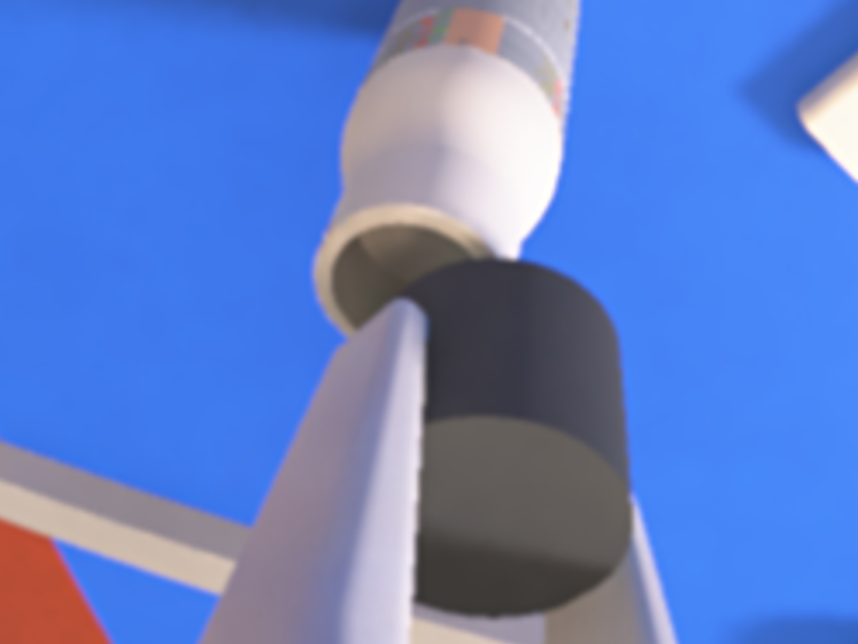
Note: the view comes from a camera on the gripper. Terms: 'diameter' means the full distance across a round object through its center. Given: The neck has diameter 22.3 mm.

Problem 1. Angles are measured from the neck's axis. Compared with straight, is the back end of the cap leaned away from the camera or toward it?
Toward the camera

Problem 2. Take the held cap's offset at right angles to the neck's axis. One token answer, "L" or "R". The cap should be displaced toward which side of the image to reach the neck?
L

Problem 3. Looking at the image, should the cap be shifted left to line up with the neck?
Yes

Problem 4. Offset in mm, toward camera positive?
-2.0 mm

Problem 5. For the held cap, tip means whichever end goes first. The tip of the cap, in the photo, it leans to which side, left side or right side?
left
